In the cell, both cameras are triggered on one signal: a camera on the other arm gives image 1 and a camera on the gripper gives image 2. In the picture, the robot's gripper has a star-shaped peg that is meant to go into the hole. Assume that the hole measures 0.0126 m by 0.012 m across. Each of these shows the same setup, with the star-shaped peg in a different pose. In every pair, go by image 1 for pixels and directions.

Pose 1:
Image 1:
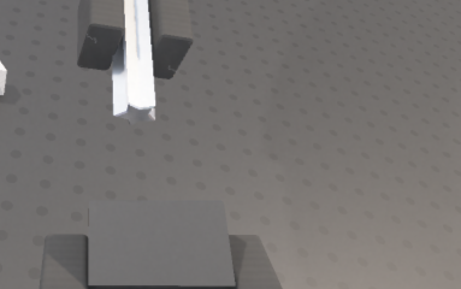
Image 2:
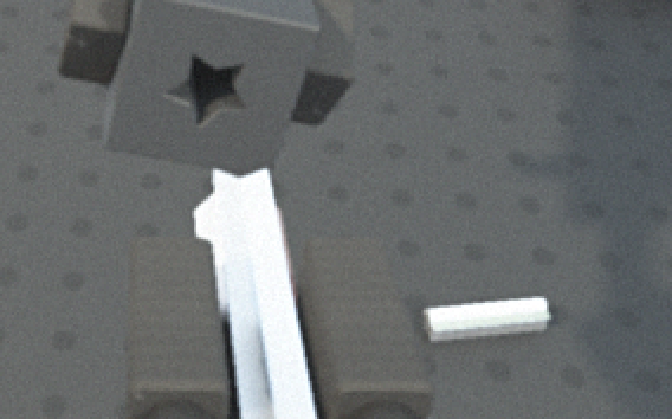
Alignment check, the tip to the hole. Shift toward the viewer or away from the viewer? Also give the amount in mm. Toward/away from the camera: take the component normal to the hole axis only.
Away, 1.3 mm

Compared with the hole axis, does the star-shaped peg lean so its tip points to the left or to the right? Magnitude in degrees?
0°

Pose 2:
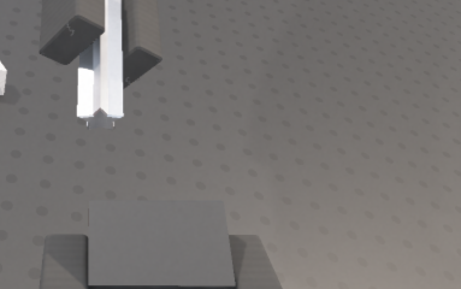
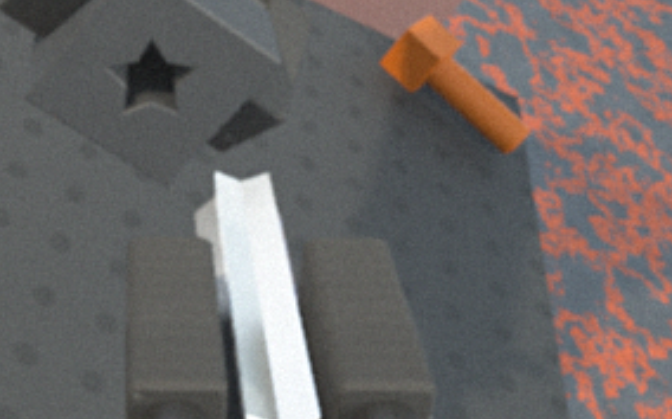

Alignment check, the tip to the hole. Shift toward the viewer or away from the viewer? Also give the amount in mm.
Away, 4.4 mm

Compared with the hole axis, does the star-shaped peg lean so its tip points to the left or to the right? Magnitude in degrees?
Left, 1°

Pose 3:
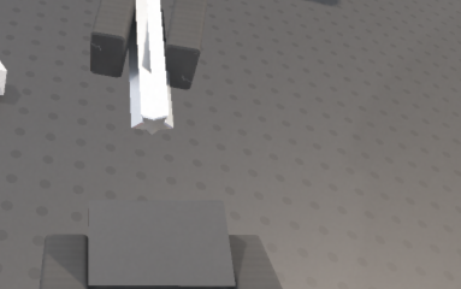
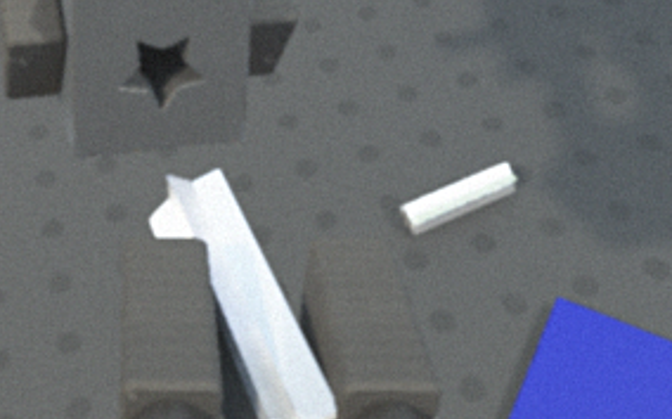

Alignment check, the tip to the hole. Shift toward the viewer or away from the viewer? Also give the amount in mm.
Toward, 3.3 mm

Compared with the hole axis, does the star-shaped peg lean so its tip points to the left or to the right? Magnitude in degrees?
0°

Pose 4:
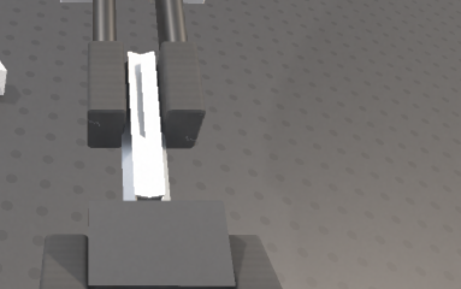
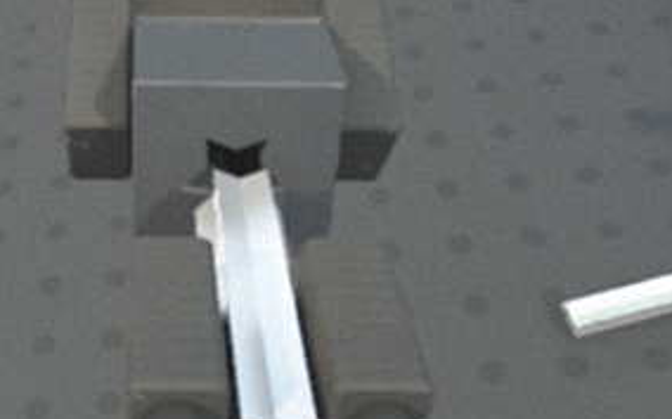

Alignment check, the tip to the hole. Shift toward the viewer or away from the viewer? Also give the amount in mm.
0.0 mm

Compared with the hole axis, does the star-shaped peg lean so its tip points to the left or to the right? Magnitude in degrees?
0°
